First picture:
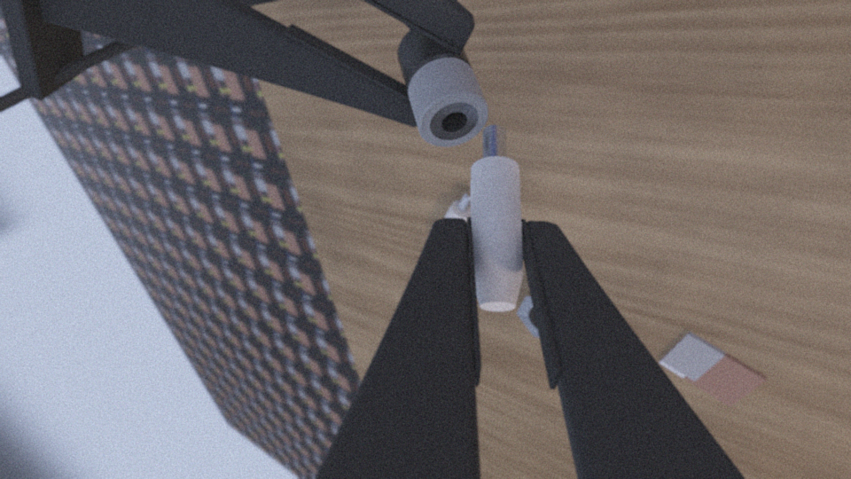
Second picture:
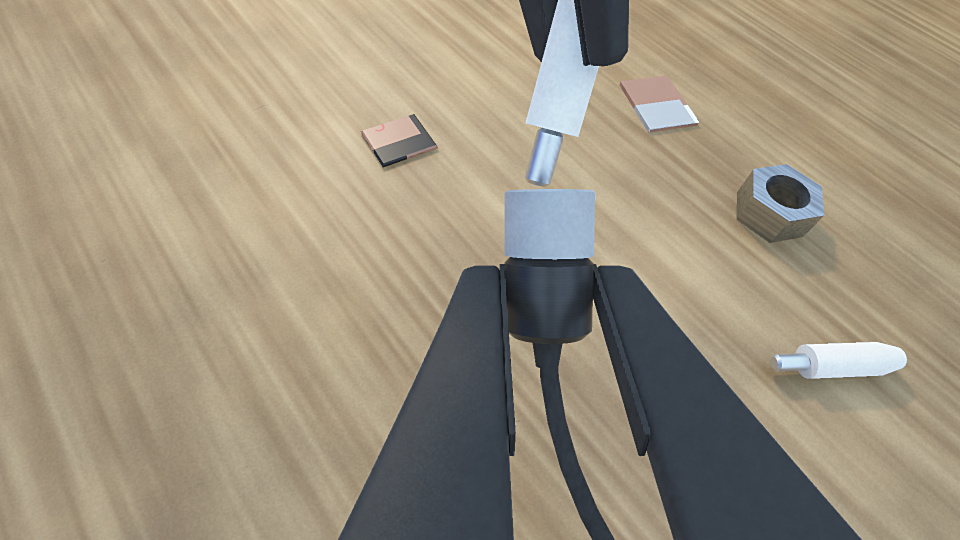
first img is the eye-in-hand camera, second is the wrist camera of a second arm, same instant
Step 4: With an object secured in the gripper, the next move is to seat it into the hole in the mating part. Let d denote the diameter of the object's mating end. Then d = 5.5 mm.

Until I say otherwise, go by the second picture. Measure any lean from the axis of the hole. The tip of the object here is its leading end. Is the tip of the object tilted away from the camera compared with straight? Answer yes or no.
yes

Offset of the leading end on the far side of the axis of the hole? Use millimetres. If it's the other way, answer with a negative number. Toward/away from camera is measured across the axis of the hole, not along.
9.4

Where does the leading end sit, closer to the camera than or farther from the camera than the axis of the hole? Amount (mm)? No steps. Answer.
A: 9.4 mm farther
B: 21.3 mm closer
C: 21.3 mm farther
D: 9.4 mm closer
A

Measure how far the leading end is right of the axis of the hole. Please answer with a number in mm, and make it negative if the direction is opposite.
-2.5

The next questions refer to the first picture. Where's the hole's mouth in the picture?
[454, 122]

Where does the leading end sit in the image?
[494, 129]

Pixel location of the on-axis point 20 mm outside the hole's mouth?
[478, 189]

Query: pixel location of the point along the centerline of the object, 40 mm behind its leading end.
[497, 293]

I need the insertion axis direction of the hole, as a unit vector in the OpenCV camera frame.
[-0.22, -0.83, 0.52]

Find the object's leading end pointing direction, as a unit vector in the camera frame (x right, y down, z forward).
[0.04, -0.92, 0.40]

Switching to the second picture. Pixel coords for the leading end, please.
[536, 184]

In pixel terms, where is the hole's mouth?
[549, 190]

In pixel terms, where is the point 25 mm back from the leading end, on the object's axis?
[572, 56]

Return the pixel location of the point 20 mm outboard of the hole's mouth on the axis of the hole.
[551, 79]

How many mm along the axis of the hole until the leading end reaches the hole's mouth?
1.6 mm

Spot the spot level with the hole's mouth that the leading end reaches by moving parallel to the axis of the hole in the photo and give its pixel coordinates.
[536, 192]

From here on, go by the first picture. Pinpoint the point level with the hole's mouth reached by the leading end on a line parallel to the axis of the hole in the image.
[492, 124]
